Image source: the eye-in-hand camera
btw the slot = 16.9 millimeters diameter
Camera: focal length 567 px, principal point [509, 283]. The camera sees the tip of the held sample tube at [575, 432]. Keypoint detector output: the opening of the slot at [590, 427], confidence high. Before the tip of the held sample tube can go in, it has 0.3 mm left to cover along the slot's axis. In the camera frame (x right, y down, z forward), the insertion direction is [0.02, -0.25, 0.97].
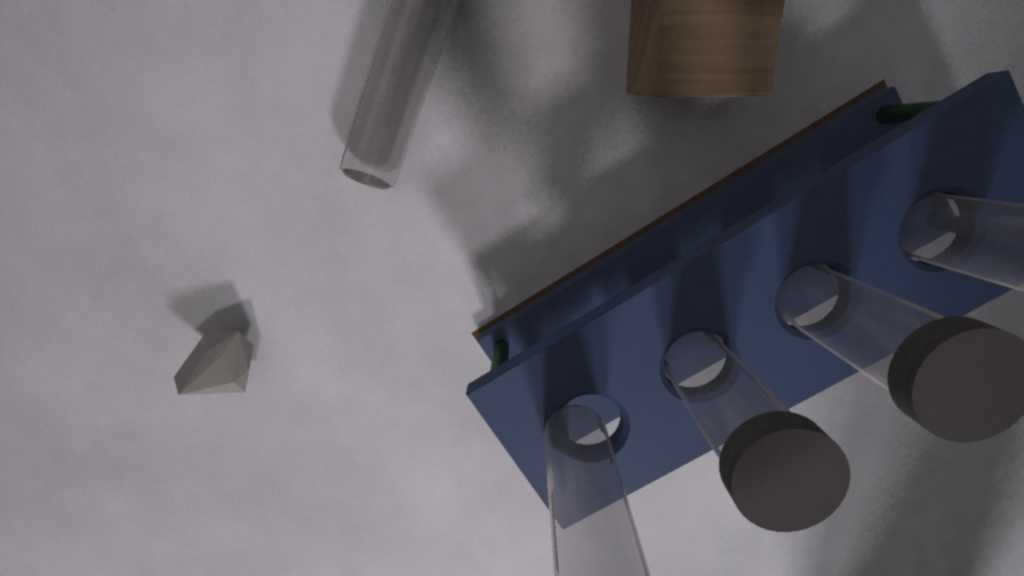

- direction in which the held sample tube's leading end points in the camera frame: [0.03, -0.22, 0.97]
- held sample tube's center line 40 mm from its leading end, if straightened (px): [594, 539]
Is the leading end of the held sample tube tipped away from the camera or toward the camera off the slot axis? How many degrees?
away, 1°
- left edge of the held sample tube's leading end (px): [547, 437]
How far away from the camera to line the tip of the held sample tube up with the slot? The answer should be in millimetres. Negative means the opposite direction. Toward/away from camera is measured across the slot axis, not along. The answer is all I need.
-0.3
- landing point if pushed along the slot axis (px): [575, 431]
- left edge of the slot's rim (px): [558, 433]
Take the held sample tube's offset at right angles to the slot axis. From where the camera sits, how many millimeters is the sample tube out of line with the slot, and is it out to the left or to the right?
4.1 mm, to the left
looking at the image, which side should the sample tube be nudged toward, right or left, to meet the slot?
right
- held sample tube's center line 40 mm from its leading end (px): [594, 535]
